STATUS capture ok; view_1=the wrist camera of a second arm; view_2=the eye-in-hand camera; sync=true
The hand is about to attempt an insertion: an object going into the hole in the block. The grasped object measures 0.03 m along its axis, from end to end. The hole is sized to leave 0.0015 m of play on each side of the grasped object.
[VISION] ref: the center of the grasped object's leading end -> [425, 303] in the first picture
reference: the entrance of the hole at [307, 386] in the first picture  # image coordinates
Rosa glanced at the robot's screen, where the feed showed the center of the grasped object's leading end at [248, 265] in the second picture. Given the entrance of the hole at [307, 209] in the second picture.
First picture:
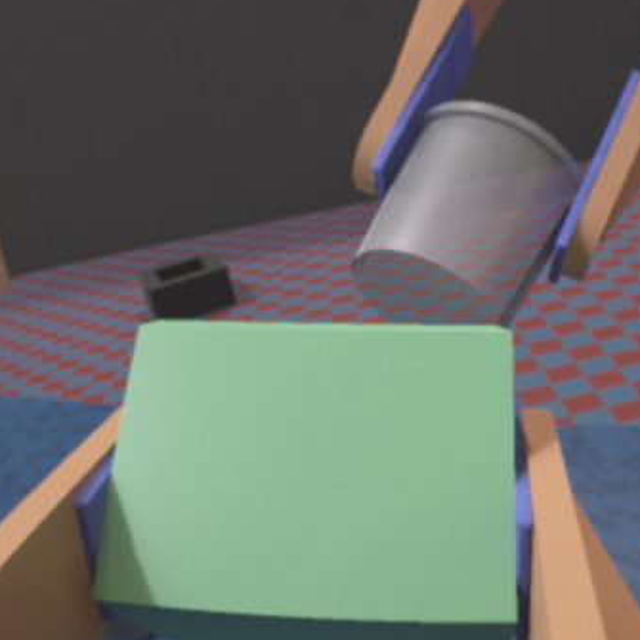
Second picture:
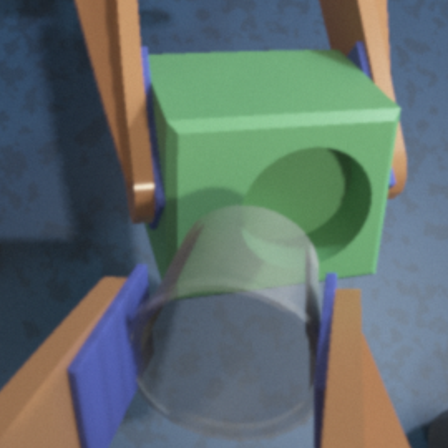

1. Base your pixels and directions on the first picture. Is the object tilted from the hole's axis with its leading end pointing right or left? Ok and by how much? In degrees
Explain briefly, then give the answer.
Leading end at [425, 303]
20 mm back along its center line: [475, 212]
If it were straight, that would be at [430, 204]
The difference has a component of 45.1 px right
At about 5.75 px/mm, that's 45.1 / 5.75 = 7.8 mm
Its tail end leans asin(7.8 / 20) = 23° that way, so its leading end points left
=> 23° left
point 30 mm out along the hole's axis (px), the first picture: [326, 226]
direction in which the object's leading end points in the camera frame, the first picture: [-0.38, 0.76, -0.52]
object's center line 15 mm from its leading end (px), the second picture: [237, 314]
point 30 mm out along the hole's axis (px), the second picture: [361, 291]
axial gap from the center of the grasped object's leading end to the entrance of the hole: 15.8 mm
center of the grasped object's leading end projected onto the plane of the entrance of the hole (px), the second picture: [228, 223]
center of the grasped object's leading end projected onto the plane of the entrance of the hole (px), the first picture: [422, 392]
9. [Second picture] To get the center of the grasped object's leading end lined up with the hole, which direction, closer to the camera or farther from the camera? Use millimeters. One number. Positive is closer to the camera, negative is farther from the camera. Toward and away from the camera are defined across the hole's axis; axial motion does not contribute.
-7.1
